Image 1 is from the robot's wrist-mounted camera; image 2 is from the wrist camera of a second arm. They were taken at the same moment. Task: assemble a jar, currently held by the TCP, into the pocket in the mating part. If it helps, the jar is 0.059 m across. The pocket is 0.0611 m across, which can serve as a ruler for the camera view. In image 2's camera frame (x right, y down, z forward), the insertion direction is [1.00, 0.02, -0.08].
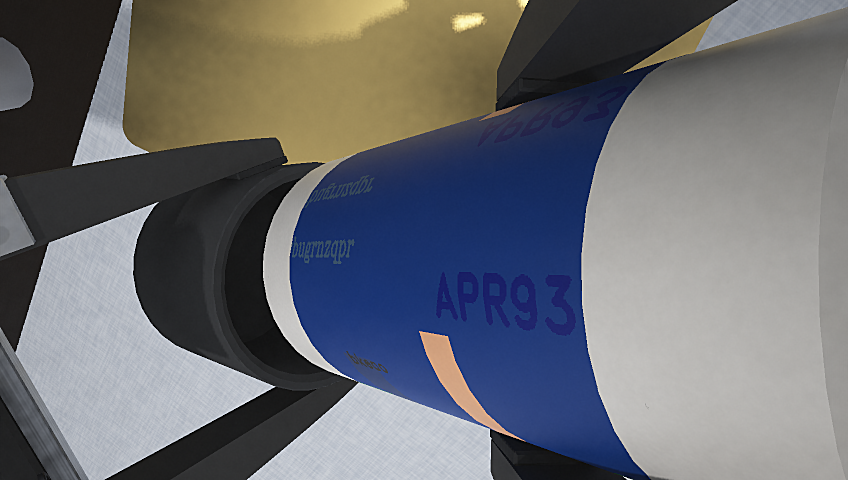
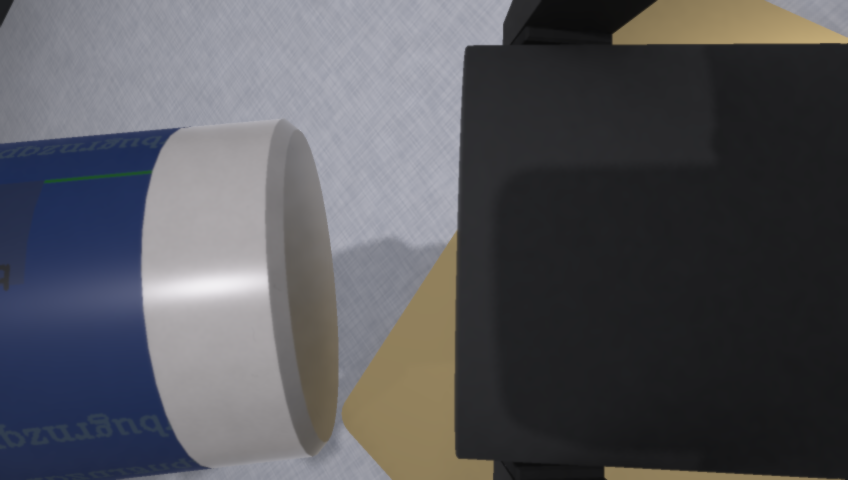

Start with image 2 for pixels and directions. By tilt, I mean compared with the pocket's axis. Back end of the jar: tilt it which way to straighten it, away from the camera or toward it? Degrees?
Away from the camera, 7°
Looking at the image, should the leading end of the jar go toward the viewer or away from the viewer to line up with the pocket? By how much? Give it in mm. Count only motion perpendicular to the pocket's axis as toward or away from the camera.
away, 1.2 mm
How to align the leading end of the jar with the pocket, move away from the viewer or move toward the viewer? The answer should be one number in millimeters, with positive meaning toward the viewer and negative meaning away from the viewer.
-1.2
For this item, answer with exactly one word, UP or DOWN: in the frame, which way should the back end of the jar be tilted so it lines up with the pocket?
UP
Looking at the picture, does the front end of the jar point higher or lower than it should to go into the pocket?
higher
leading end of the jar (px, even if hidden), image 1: (366, 265)
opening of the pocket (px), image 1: (321, 276)
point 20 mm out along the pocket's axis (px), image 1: (362, 282)
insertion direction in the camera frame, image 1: [-0.71, -0.04, 0.70]
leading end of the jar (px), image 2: (317, 282)
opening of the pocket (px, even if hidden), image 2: (462, 250)
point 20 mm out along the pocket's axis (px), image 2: (352, 248)
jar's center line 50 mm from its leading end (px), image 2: (34, 311)
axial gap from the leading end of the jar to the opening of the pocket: 26.1 mm
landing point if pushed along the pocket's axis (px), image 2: (461, 287)
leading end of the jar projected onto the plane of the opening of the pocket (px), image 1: (311, 259)
